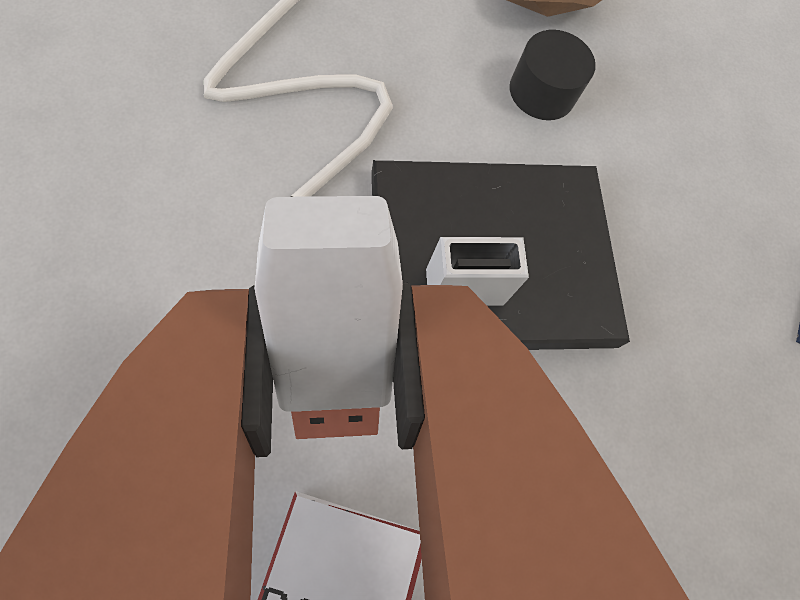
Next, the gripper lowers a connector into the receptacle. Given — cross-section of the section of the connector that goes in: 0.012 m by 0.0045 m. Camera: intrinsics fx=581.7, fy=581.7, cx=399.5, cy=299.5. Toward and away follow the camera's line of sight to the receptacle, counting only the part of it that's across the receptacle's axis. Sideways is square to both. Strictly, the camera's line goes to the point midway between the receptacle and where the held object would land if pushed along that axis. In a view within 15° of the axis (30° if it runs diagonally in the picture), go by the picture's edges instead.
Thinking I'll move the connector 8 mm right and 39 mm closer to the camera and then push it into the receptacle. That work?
No. That move goes the wrong way. Swing the connector's back end 12 deg right and 15 deg closer to the camera, pivoting on its tip. Shift the connector 8 mm right and 39 mm farther from the camera. Then push it straight in.
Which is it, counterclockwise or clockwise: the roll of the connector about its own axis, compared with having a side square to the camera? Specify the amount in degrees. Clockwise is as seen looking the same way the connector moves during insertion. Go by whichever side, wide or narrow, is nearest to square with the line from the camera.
1 deg clockwise
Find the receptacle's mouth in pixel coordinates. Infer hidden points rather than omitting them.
(485, 256)
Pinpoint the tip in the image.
(336, 423)
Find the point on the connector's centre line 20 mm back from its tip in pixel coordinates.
(333, 348)
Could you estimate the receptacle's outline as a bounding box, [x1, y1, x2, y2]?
[449, 242, 521, 269]
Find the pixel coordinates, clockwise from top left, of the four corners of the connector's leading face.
(296, 412), (376, 408), (378, 435), (295, 440)
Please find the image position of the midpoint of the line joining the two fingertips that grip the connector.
(331, 304)
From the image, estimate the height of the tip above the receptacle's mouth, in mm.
4
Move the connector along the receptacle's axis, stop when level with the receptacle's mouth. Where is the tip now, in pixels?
(336, 427)
